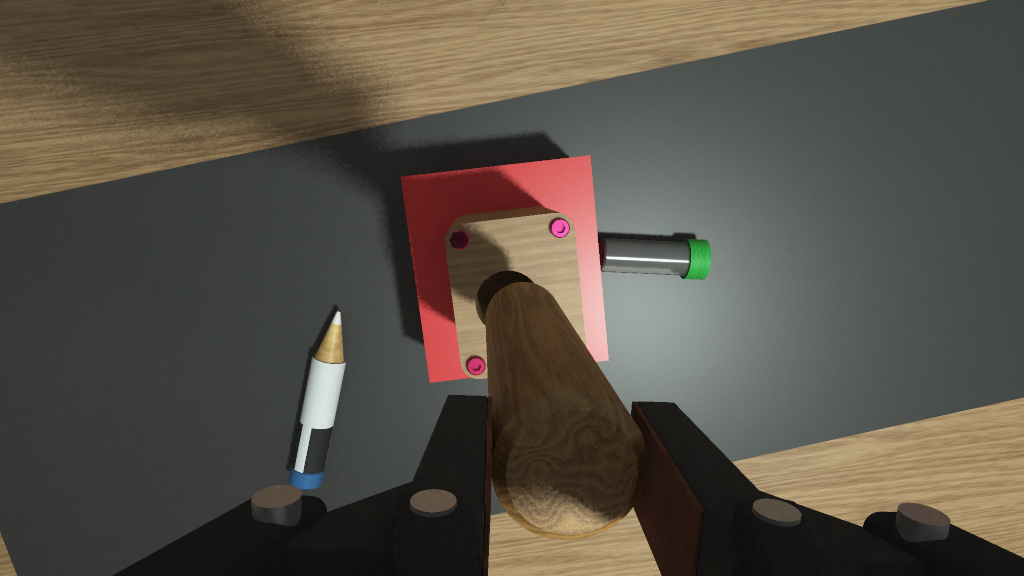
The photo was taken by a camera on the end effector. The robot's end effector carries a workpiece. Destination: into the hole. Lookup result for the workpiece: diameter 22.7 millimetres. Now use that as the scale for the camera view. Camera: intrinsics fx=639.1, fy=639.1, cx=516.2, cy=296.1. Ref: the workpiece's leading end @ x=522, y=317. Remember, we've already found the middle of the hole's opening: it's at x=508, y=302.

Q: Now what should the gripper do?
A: Shift the workpiece 3 mm left and 2 mm toward the bottom of the picture. Then slide it straight in.
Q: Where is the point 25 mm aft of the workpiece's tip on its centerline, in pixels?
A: x=528, y=337
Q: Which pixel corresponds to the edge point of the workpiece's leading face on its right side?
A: x=553, y=317
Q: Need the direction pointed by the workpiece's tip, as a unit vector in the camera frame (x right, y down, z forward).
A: [-0.06, -0.17, 0.98]
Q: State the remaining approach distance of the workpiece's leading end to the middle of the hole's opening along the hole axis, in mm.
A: Can't tell exactly when looking along the axis: about 32 to 56 mm. A look from the side would settle it.
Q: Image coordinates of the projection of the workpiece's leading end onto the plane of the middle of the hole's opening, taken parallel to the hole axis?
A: x=515, y=296
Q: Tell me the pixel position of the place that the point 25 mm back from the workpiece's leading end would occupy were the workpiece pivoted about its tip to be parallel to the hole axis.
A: x=529, y=337
